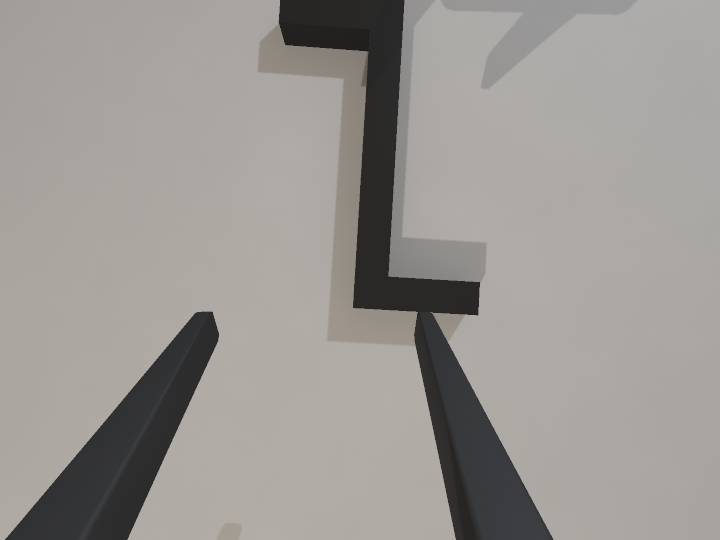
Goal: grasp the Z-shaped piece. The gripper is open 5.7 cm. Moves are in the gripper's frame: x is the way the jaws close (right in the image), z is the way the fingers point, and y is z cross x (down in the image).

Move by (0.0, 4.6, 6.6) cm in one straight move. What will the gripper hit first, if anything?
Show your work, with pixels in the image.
Path of the gripper's tip: (316, 323) to (332, 303)
Height above the table: 9.1 cm to 1.1 cm
After 7.3 cm, a finger hits the Z-shaped piece at (393, 309).
Answer: The Z-shaped piece
